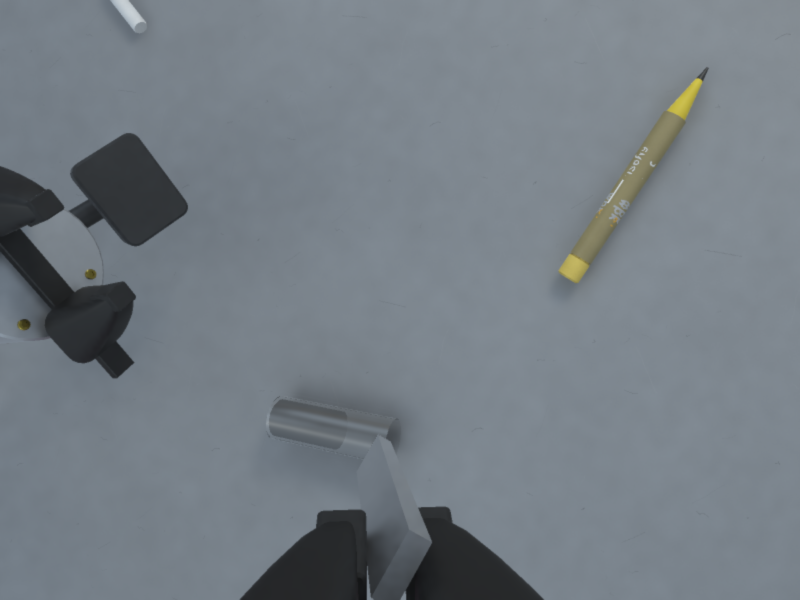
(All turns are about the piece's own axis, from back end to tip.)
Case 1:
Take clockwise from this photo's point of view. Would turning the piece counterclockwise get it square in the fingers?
yes

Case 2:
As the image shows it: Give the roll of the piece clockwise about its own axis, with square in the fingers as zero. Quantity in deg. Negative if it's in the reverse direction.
31

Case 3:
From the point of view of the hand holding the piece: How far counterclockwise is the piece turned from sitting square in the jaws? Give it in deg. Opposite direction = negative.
-31

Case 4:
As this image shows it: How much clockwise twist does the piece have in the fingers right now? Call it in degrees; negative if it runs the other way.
31
